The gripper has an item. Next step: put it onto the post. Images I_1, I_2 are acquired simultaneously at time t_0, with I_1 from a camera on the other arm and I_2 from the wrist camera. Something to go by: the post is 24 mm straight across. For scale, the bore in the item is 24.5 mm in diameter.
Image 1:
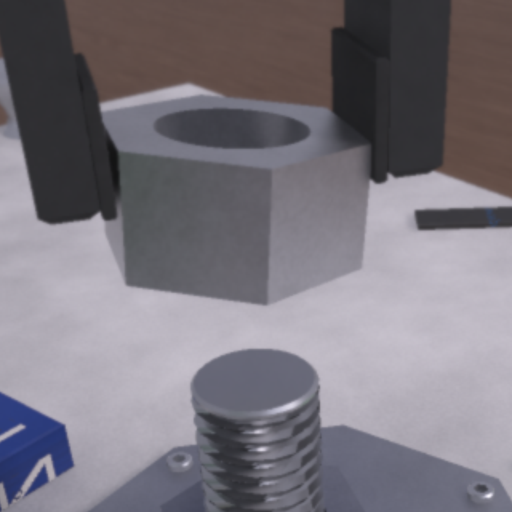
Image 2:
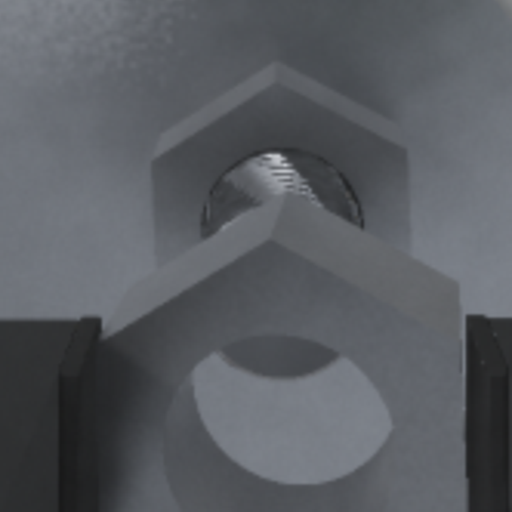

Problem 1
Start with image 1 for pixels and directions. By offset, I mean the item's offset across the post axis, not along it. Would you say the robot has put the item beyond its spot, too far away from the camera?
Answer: Yes
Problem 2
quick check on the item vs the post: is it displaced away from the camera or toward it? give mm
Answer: away from the camera, 3 mm
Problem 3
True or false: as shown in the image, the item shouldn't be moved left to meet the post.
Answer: True
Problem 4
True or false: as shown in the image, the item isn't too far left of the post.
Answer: False
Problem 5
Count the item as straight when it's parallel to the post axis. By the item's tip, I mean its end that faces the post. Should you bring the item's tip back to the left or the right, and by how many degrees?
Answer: The right, 5.5°
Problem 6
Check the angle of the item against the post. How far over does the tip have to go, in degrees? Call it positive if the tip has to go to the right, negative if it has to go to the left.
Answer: +5.5°
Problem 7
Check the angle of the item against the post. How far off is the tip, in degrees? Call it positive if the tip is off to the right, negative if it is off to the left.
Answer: -5.5°
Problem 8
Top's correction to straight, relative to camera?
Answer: 2.4° toward the camera.
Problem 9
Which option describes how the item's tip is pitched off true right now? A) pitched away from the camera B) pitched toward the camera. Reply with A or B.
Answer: B
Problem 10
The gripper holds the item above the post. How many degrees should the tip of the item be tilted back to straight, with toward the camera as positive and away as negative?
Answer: -2.4°
